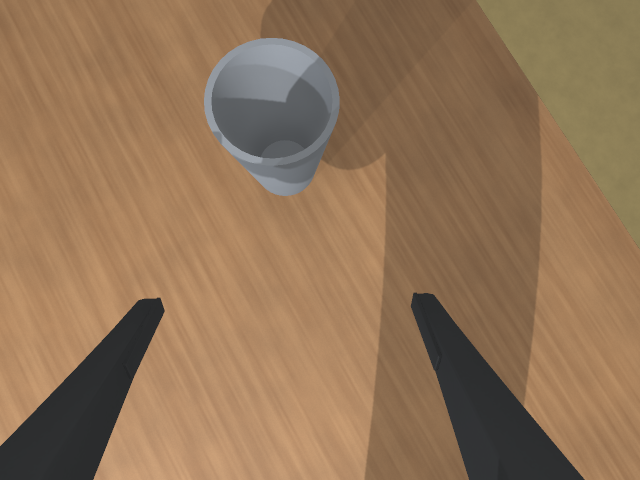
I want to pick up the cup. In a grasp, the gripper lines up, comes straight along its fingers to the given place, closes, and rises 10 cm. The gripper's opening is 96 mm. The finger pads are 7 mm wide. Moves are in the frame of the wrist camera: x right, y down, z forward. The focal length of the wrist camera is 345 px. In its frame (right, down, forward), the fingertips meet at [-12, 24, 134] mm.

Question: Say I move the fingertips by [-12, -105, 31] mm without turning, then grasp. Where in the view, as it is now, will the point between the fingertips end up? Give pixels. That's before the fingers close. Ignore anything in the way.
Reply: [270, 69]

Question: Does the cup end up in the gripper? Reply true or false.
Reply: true
